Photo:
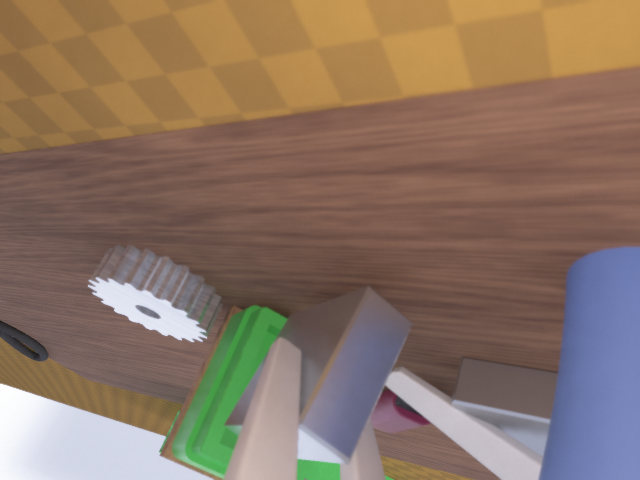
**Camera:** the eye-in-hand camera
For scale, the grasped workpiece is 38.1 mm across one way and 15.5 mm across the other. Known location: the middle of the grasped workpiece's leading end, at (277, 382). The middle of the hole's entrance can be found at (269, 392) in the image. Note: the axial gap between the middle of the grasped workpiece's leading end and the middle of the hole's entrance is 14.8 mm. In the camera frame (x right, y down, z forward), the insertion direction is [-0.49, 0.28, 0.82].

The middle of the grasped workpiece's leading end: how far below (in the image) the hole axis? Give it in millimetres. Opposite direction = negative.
-3
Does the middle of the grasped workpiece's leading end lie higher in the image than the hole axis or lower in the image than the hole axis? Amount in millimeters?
3 mm higher
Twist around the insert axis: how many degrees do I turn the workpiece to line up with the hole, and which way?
9°, counterclockwise
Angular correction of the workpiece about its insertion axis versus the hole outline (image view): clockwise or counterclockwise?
counterclockwise
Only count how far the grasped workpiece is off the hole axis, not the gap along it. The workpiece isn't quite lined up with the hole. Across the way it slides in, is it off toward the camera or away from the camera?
toward
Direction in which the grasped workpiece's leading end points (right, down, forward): [-0.49, 0.28, 0.83]
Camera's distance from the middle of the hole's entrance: 18.6 cm
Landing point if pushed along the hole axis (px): (257, 385)
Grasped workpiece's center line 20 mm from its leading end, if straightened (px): (309, 376)
